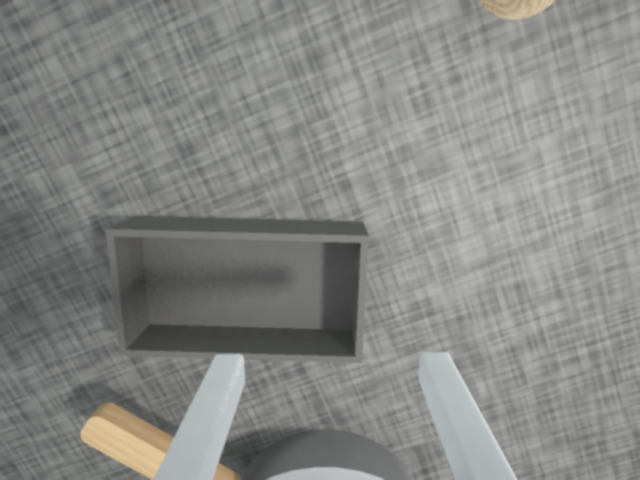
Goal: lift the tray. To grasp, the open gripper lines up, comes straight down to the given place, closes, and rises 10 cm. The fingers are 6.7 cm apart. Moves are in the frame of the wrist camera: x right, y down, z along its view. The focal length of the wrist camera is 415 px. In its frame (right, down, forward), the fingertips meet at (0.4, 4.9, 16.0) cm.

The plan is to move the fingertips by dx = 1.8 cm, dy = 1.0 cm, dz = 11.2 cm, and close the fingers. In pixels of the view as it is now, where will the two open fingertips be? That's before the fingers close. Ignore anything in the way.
(303, 330) and (406, 329)

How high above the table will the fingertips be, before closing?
0.6 cm

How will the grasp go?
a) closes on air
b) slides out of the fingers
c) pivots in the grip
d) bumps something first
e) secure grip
d

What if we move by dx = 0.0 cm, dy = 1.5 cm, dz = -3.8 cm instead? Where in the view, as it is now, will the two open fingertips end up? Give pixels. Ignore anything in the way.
(222, 457) and (448, 457)

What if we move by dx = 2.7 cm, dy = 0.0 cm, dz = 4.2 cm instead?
(315, 341) and (453, 340)
